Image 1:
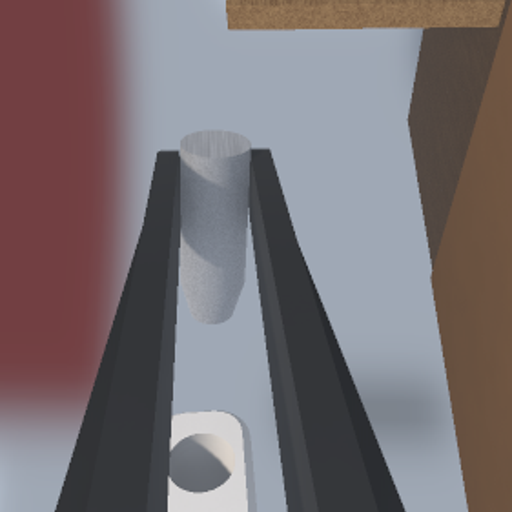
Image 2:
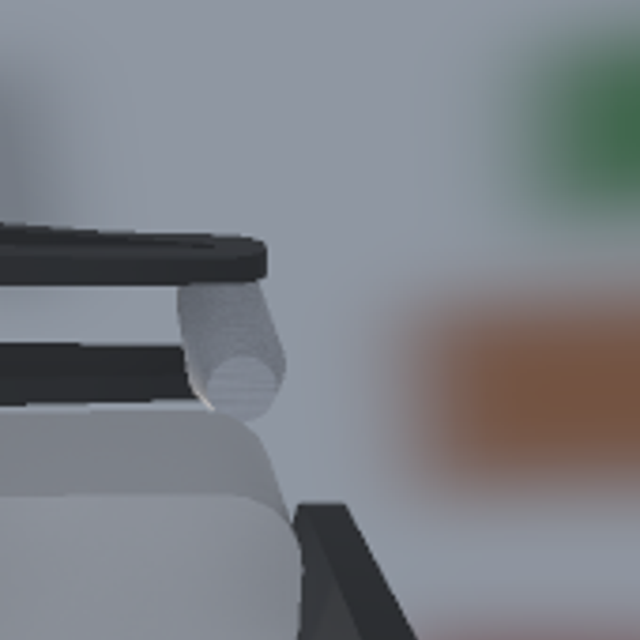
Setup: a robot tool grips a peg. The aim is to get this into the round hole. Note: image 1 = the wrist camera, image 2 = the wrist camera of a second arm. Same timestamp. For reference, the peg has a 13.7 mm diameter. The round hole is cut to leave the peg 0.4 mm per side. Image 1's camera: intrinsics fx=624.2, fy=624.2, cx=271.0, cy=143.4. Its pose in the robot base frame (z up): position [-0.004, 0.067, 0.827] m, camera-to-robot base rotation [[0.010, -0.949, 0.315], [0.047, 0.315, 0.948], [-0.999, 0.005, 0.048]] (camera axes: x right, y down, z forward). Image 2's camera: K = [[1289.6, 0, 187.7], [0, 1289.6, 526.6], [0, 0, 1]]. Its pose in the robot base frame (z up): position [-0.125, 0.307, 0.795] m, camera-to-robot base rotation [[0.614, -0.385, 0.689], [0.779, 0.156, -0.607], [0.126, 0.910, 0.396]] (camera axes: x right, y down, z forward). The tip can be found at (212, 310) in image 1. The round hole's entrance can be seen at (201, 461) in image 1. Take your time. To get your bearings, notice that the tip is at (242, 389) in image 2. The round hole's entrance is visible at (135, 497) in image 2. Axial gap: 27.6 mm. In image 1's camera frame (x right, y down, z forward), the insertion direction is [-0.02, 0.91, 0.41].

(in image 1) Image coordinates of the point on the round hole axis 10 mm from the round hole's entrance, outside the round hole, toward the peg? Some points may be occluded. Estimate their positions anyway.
(199, 427)
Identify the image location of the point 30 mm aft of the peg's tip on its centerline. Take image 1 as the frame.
(214, 187)
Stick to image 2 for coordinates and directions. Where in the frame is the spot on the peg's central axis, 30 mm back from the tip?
(223, 317)
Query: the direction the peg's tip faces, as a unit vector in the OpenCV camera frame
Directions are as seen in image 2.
[0.06, 0.46, -0.88]
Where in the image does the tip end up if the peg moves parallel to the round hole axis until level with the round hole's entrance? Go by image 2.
(269, 470)
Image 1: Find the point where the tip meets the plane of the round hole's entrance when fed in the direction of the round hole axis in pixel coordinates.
(214, 404)
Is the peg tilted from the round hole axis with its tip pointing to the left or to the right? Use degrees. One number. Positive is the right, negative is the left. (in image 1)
-2
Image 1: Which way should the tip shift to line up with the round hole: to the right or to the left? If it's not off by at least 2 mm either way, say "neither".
Left
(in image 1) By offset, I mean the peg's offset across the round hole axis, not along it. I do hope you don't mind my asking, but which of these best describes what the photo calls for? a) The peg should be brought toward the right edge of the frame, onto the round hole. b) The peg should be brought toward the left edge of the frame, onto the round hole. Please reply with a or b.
b
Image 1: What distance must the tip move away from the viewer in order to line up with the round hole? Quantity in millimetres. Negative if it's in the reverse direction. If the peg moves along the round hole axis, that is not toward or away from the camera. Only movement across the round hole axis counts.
-15.1
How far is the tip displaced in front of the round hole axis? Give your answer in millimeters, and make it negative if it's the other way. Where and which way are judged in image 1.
-15.1
